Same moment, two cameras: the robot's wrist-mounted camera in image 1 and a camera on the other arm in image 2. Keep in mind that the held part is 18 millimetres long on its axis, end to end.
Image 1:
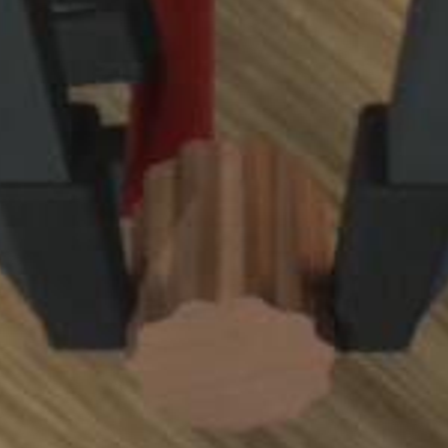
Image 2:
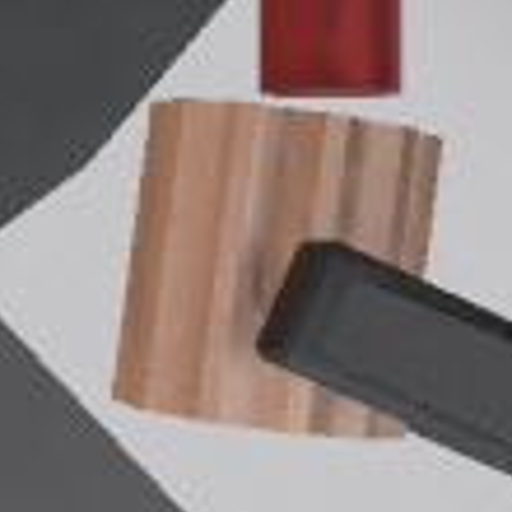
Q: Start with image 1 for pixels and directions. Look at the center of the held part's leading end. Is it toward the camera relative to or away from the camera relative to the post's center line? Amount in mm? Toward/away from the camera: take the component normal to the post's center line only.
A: Away, 0.4 mm
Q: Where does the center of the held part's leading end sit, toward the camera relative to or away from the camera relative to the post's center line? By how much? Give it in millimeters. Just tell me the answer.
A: Away, 0.4 mm
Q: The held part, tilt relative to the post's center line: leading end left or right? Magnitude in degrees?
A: 0 deg
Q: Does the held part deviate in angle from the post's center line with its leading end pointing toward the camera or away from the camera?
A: Toward
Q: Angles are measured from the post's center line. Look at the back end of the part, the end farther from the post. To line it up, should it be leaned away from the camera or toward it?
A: Toward it
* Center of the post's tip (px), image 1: [167, 199]
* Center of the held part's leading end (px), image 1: [230, 213]
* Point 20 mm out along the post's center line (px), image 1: [162, 351]
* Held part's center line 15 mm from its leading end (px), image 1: [231, 343]
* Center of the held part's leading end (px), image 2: [297, 121]
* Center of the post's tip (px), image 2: [330, 93]
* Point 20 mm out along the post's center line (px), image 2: [329, 446]
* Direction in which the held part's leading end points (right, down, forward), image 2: [0.13, -0.99, 0.03]
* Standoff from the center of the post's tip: 1.3 mm
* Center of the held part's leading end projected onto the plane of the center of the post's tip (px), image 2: [297, 99]
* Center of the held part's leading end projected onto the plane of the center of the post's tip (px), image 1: [230, 205]
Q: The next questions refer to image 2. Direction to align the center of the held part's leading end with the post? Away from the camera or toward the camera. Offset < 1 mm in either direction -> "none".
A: Toward
